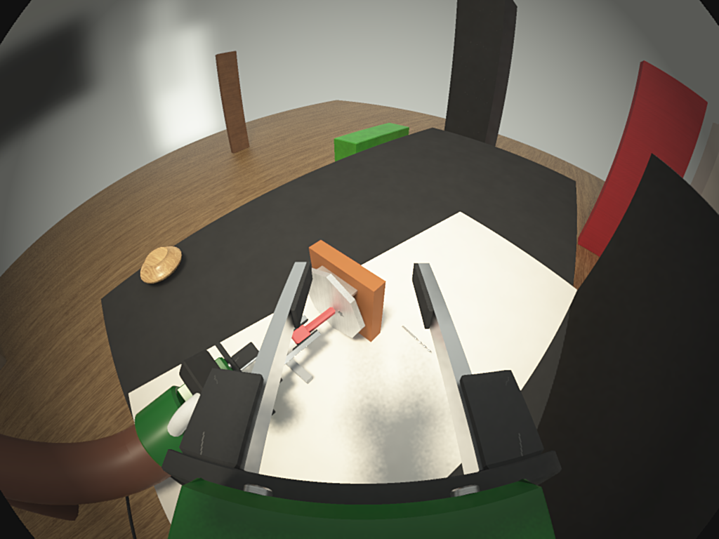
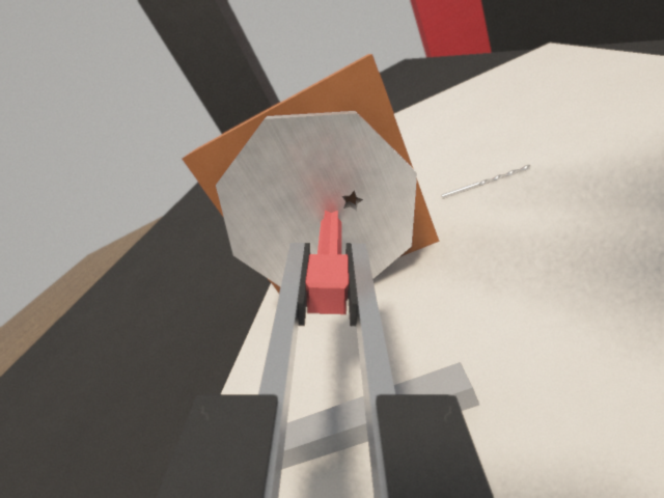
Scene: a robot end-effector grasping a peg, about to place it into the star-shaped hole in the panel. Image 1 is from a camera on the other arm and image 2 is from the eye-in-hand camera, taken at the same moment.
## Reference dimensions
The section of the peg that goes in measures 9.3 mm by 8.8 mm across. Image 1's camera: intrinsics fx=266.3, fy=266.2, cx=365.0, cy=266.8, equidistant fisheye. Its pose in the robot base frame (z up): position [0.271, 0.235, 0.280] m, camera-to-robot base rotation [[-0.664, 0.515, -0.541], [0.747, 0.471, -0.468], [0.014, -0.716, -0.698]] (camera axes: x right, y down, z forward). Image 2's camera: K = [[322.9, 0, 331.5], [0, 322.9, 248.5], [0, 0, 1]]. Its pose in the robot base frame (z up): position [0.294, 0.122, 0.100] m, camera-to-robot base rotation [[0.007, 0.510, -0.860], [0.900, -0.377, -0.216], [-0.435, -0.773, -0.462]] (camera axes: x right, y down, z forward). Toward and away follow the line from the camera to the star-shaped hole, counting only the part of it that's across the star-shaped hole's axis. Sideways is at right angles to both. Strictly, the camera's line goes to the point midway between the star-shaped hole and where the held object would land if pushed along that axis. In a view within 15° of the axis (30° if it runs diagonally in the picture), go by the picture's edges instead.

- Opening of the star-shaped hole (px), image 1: [340, 313]
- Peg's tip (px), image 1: [333, 309]
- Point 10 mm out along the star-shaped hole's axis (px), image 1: [333, 319]
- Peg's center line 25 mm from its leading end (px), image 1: [315, 323]
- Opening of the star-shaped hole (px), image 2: [351, 201]
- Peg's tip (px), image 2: [331, 218]
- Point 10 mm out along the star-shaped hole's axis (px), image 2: [353, 210]
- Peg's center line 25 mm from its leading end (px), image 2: [329, 248]
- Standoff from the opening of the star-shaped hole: 0 mm
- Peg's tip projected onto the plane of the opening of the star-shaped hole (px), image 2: [331, 218]
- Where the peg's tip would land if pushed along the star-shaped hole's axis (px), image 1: [333, 309]
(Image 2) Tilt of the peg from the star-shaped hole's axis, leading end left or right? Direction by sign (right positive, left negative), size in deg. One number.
2
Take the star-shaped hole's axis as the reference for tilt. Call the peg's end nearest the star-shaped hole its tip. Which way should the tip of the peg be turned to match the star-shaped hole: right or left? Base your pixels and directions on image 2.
Left
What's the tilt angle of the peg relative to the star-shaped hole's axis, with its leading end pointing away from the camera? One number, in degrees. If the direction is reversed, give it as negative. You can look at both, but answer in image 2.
-1
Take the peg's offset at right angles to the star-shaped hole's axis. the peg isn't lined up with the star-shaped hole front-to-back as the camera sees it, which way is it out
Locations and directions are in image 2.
back, away from the camera
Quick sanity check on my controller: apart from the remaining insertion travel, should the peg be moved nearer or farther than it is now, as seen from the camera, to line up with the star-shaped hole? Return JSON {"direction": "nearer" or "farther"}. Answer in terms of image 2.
{"direction": "nearer"}
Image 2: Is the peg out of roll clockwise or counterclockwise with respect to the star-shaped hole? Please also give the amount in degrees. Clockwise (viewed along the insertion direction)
26° clockwise
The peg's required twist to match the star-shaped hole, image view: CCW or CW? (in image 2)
CCW
